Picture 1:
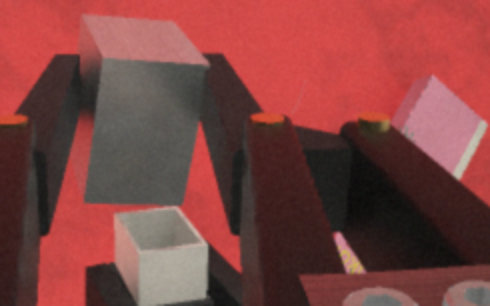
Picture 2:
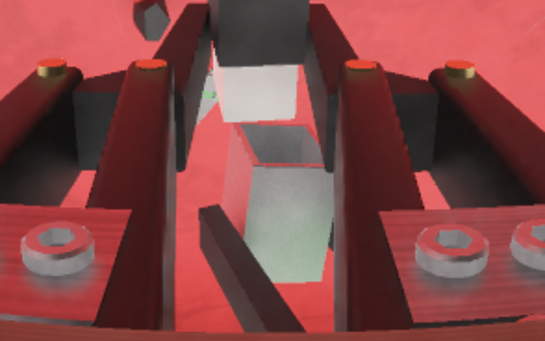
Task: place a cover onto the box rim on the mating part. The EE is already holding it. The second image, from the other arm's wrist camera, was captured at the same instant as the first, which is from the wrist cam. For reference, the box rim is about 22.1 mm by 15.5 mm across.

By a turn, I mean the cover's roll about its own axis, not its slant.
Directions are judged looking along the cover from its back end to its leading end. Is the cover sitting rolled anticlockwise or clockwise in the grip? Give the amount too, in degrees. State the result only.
Anticlockwise, 12°
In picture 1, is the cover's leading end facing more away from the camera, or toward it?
Away
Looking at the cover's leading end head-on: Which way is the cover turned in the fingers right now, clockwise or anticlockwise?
Clockwise
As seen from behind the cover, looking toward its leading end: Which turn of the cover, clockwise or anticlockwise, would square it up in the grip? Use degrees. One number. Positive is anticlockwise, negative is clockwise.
-12
